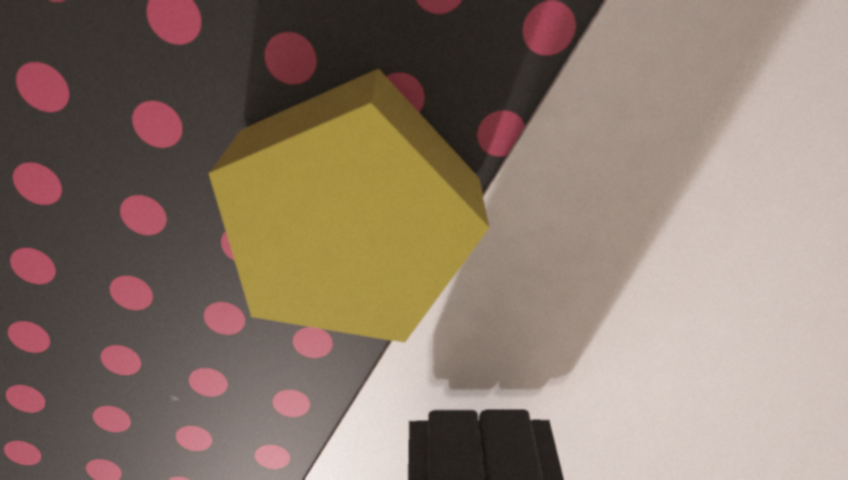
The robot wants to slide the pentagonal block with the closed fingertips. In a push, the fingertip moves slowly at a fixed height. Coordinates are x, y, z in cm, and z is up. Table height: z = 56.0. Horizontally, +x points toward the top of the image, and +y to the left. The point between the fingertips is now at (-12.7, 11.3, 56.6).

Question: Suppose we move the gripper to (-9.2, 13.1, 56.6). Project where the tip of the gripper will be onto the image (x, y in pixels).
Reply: (374, 270)

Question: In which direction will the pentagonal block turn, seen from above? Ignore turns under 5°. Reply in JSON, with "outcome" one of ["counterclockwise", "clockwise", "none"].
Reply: {"outcome": "none"}
